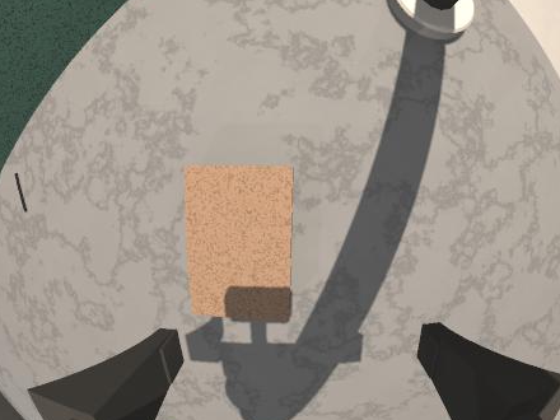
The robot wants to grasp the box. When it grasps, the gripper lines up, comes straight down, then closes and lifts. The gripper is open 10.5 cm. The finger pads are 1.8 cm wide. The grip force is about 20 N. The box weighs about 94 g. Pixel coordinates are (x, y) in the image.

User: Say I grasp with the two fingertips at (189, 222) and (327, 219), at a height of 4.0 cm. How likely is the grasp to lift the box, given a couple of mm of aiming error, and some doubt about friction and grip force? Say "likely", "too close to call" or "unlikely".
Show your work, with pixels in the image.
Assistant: Way in: clear.
Between the pads: nothing. They close 0.4 cm short of it.
Answer: unlikely
